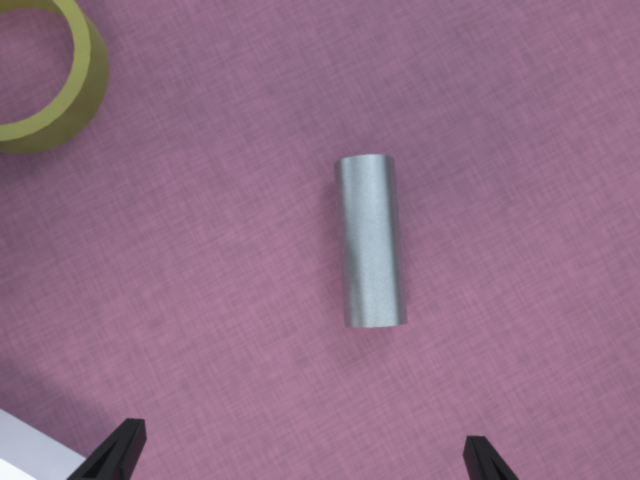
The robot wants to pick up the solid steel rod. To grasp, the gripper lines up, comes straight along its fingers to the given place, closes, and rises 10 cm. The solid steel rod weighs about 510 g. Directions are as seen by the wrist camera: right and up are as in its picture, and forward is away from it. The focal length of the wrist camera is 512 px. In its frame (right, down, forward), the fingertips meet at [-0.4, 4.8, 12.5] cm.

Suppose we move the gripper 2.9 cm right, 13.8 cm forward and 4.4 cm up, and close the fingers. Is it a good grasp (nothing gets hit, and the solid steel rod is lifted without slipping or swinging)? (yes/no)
yes
